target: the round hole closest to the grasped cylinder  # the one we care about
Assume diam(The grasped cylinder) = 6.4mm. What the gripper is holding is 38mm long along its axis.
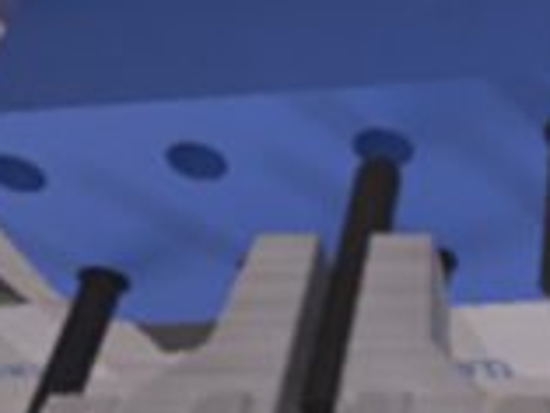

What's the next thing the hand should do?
It's lined up and straight, so slide it straight in.
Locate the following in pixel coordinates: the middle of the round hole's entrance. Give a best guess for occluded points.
(383,148)
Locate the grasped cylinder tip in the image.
(381,161)
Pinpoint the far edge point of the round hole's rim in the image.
(379,167)
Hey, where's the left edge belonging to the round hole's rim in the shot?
(352,142)
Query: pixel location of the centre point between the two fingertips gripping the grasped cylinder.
(357,271)
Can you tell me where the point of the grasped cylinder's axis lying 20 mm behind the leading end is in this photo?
(355,282)
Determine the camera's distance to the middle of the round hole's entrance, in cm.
15.7 cm
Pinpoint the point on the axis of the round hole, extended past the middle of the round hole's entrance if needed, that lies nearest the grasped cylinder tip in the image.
(381,158)
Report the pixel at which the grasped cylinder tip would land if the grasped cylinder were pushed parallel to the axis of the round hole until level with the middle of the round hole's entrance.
(384,152)
